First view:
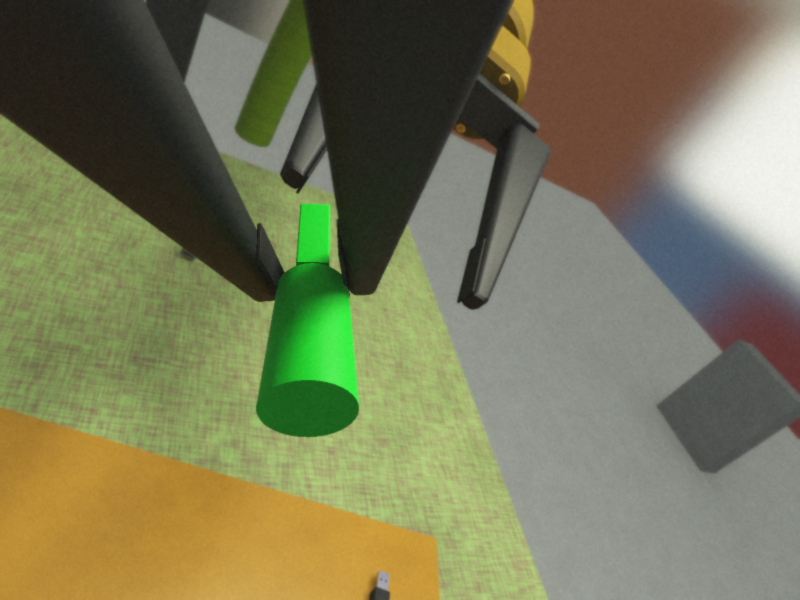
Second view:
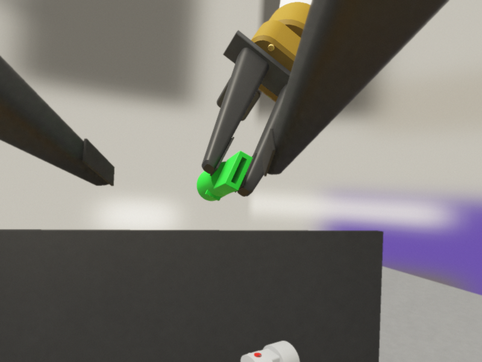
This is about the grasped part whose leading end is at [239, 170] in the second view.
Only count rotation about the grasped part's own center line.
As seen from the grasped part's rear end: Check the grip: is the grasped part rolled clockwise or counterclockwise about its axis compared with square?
clockwise
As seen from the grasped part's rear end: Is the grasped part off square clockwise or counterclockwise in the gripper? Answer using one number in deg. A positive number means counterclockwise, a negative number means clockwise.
-6
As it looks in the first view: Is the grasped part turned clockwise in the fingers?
yes
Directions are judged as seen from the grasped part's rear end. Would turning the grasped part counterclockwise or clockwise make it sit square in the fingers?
counterclockwise
